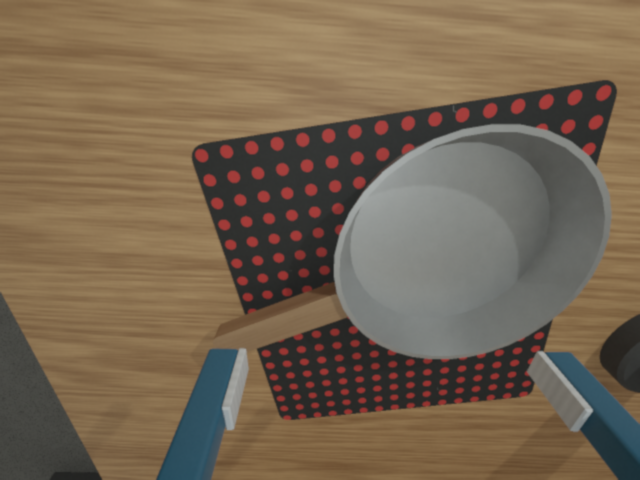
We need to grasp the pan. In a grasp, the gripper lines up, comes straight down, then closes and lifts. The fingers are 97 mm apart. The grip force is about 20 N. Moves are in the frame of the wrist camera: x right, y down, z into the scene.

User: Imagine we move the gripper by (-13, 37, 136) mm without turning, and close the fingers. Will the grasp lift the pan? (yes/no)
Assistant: no

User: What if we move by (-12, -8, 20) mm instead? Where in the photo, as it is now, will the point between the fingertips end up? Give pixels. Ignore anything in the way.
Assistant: (349, 319)
